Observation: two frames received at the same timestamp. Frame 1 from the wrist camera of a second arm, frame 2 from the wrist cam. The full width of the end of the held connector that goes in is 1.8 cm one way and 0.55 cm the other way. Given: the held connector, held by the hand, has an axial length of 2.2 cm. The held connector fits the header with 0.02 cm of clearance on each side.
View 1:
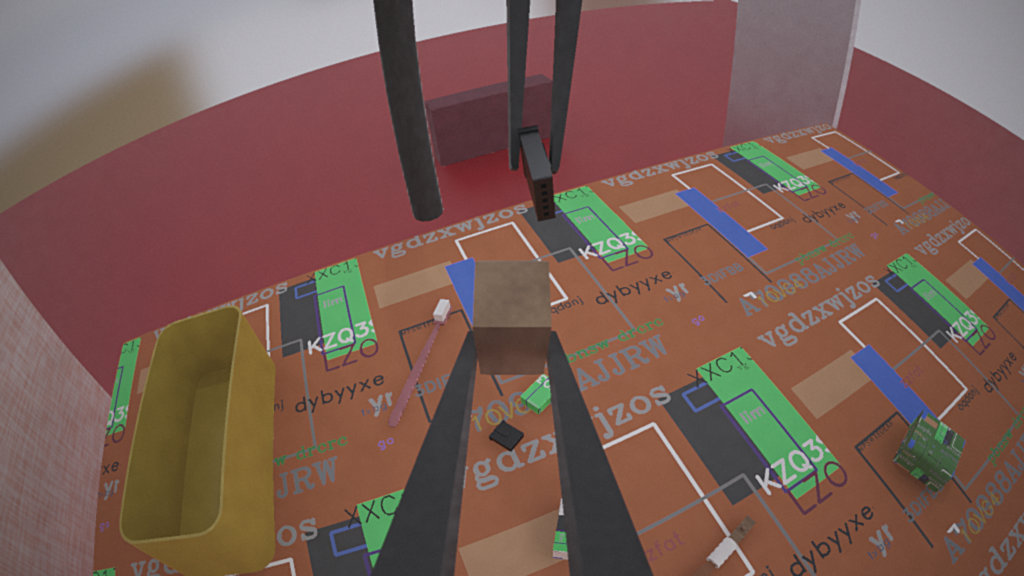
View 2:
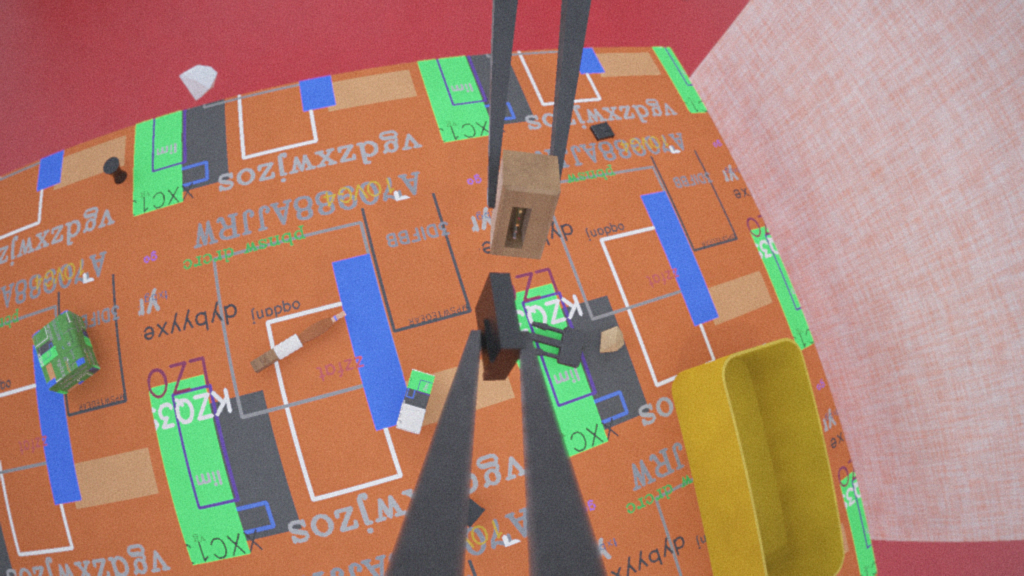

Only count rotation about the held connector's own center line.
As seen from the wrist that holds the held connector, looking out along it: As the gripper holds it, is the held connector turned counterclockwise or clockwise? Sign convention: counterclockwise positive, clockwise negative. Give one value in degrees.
-14
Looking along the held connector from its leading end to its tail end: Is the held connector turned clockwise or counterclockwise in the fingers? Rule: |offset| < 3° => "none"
counterclockwise
